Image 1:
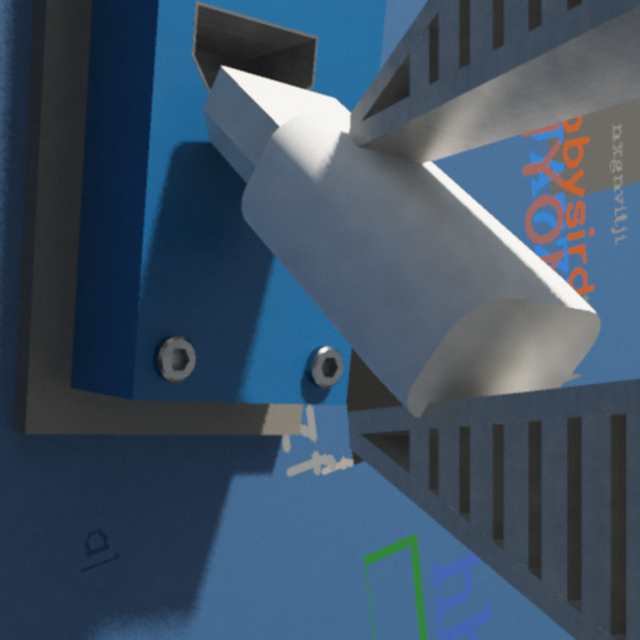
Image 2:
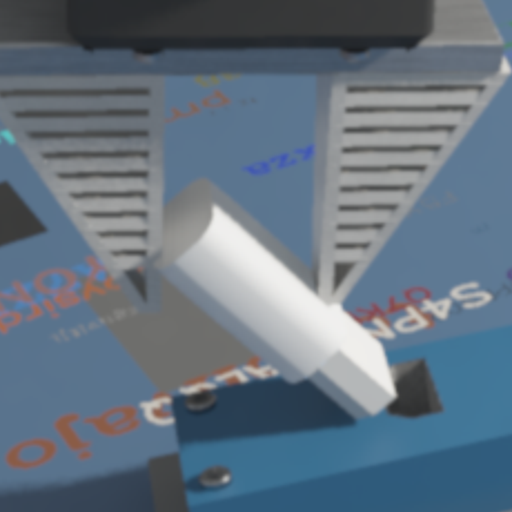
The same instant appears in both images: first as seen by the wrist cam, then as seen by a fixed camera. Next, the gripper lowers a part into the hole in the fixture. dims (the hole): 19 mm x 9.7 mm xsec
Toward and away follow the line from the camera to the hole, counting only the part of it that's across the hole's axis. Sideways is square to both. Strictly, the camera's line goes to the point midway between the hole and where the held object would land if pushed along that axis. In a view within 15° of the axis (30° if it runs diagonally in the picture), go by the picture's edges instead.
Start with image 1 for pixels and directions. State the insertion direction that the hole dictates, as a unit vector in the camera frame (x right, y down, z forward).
[-0.54, -0.17, 0.82]

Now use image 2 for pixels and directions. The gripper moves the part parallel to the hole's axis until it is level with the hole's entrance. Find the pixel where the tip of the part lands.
(372, 397)

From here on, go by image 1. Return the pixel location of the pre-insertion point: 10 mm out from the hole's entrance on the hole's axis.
(306, 47)

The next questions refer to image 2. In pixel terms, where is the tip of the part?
(370, 386)

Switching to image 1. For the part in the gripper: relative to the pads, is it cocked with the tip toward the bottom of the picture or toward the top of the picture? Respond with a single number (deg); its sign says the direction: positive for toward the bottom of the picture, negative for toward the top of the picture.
-44

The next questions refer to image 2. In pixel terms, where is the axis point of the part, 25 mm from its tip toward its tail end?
(281, 308)

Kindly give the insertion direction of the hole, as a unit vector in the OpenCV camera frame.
[0.05, 0.88, 0.47]

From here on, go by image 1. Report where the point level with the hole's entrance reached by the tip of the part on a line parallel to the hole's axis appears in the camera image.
(251, 118)

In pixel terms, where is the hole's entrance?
(256, 62)

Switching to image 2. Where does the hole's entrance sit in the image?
(408, 390)

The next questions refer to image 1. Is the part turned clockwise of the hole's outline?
Yes.

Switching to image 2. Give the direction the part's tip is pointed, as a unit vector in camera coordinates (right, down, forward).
[0.58, 0.63, 0.52]

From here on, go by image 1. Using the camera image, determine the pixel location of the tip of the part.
(263, 116)

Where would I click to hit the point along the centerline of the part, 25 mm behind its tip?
(365, 220)

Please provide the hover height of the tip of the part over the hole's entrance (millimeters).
3

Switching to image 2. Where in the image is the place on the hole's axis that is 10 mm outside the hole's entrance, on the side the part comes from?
(401, 346)

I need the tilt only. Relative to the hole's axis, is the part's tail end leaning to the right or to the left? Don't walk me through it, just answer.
left
